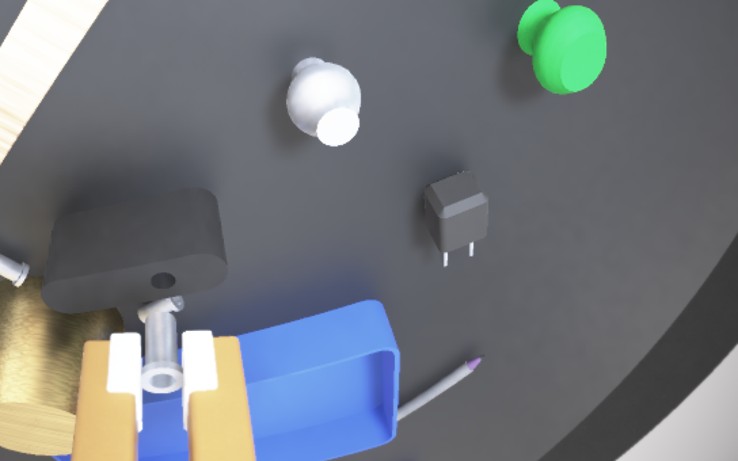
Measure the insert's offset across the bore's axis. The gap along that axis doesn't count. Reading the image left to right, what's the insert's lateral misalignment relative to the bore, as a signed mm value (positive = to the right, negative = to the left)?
-1.0 mm

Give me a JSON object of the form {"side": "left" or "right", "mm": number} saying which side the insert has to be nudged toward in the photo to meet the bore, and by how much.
{"side": "right", "mm": 1.0}

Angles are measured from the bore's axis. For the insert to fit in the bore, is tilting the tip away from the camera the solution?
No

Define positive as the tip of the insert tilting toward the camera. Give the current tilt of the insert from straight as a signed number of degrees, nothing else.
-5

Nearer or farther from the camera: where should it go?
farther

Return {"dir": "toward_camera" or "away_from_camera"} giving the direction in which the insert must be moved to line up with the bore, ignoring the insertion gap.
{"dir": "away_from_camera"}
